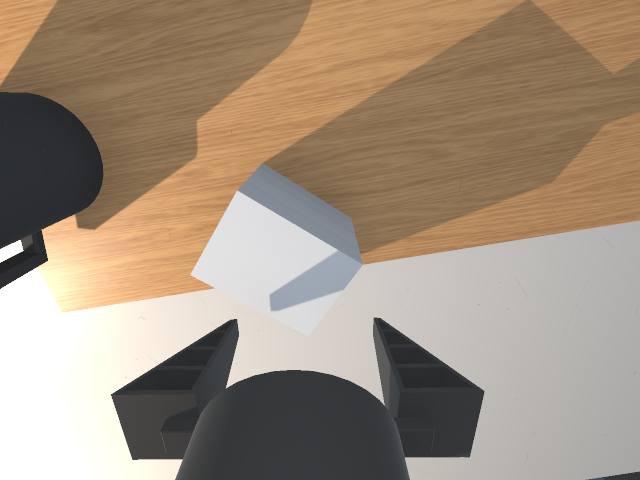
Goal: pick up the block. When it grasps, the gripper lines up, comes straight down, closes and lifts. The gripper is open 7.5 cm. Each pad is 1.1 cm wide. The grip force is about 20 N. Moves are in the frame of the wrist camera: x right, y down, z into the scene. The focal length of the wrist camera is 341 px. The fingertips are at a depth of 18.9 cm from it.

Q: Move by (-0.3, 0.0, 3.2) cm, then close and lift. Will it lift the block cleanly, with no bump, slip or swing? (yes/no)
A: no

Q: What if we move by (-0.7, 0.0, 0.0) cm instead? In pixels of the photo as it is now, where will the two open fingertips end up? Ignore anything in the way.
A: (224, 327) and (359, 325)

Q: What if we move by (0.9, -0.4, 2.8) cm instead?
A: (263, 310) and (381, 308)
